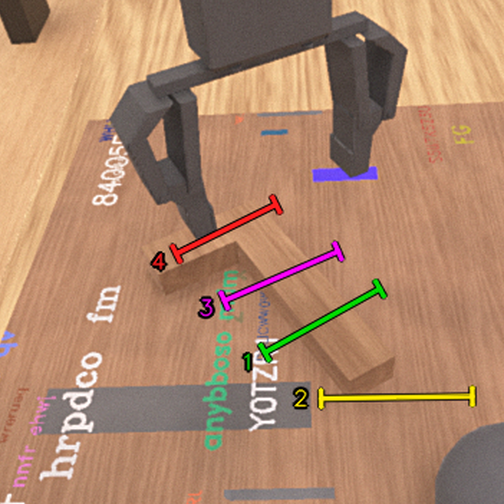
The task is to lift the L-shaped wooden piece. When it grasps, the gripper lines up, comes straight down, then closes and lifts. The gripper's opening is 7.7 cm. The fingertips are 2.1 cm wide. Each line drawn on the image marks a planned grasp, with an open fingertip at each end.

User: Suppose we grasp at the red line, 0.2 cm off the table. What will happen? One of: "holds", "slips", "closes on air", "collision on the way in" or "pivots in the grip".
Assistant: collision on the way in
